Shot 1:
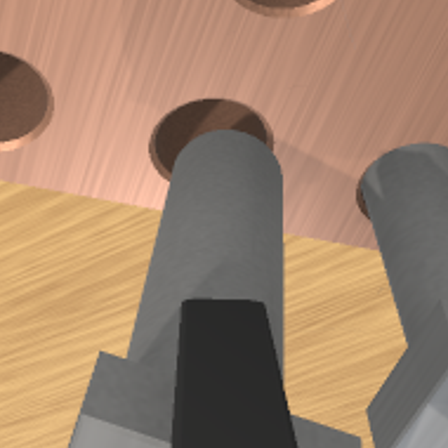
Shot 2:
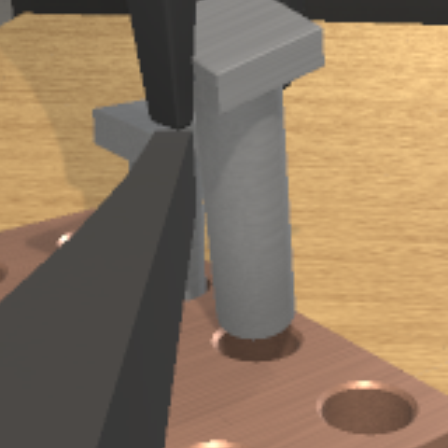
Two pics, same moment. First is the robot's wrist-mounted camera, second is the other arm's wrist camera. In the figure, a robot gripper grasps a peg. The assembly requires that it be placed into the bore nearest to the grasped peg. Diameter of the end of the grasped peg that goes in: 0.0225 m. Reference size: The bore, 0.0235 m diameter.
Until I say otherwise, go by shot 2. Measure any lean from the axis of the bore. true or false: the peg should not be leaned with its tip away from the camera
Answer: true

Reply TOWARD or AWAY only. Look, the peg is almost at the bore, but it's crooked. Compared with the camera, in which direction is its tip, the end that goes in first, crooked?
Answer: AWAY

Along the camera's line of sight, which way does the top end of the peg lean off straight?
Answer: Toward the camera

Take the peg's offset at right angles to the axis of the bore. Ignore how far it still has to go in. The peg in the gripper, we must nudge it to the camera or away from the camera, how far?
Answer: To the camera, 4 mm.

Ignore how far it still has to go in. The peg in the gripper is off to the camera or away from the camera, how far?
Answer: Away from the camera, 4 mm.

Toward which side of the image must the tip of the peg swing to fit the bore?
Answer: Left

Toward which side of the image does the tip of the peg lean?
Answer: Right

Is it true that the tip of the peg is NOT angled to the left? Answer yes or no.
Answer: yes
